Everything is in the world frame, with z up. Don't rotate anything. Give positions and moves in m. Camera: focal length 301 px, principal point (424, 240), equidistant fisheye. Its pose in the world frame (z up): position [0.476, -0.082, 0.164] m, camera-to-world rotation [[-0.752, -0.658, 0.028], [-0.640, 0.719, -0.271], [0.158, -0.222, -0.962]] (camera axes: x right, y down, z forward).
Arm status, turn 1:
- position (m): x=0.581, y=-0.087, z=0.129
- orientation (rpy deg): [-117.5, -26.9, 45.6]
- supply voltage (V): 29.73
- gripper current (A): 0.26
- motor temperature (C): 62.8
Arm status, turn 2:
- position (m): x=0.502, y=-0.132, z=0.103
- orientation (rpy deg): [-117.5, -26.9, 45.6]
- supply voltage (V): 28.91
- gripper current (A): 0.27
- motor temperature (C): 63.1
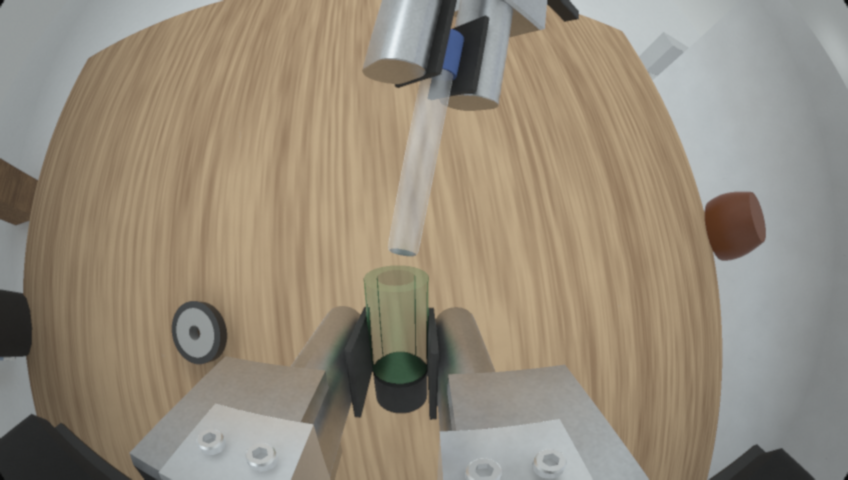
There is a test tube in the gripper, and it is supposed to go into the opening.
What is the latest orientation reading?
[-117.5, -26.9, 45.6]
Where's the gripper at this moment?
x=0.502, y=-0.132, z=0.103
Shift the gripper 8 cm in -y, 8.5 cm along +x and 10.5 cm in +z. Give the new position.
x=0.587, y=-0.212, z=0.208
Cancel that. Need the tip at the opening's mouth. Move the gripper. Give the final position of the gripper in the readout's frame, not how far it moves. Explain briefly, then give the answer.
Now at x=0.502, y=-0.132, z=0.103
Move by x=-0.003, y=0.007, z=0.004
x: 0.502 - 0.003 = 0.499
y: -0.132 + 0.007 = -0.125
z: 0.103 + 0.004 = 0.107
Answer: x=0.499, y=-0.125, z=0.107
